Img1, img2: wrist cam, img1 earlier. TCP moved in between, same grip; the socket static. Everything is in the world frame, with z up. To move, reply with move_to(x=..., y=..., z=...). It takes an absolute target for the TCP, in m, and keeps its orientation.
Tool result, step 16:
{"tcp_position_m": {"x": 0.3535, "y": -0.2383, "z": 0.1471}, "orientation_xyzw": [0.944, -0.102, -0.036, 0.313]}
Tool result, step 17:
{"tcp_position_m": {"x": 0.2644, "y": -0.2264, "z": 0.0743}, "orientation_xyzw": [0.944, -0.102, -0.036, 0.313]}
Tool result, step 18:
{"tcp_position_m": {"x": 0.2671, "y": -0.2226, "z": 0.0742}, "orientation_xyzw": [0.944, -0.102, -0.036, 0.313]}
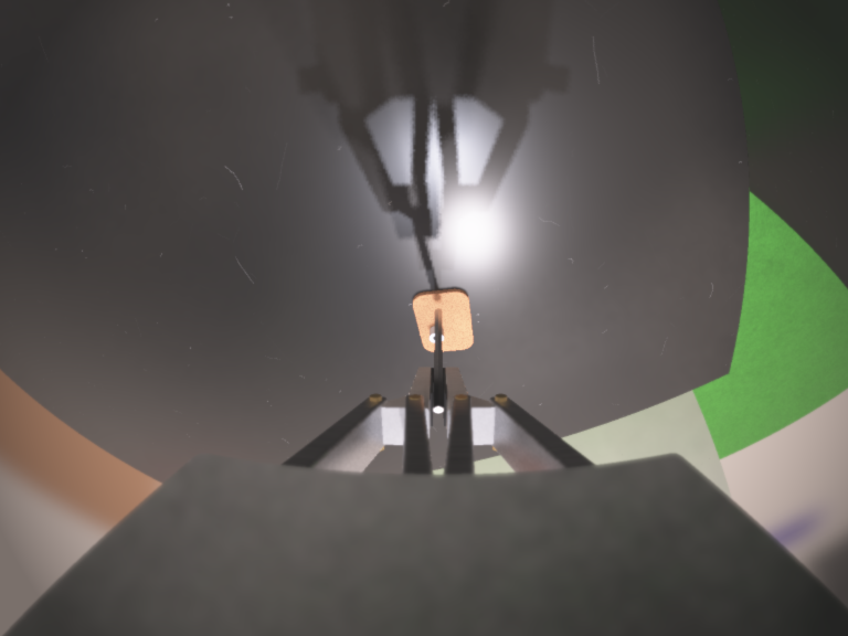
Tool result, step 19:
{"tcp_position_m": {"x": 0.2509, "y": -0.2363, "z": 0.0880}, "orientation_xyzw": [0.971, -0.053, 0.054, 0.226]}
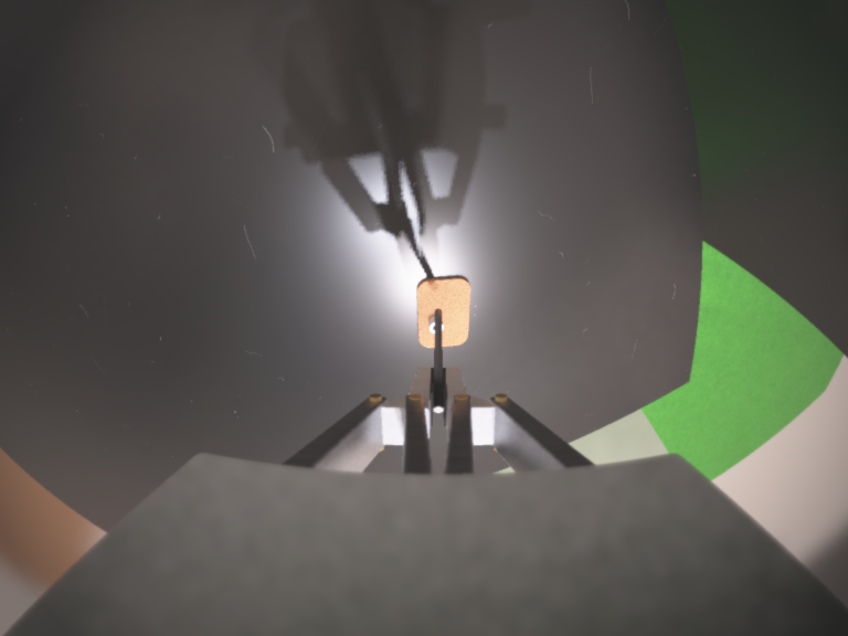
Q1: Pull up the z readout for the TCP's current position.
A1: 0.0880
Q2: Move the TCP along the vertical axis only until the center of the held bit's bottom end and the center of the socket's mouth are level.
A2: move_to(x=0.2509, y=-0.2363, z=0.0739)
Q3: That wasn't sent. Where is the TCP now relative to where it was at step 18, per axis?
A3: {"x": -0.0162, "y": -0.0137, "z": 0.0138}
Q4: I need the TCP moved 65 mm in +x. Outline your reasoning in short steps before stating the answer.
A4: Now at {"x": 0.2509, "y": -0.2363, "z": 0.0880}
Move by {"x": 0.0650, "y": 0.0000, "z": 0.0000}
x: 0.2509 + 0.0650 = 0.3159
y: -0.2363 + 0.0000 = -0.2363
z: 0.0880 + 0.0000 = 0.0880
Final answer: move_to(x=0.3159, y=-0.2363, z=0.0880)
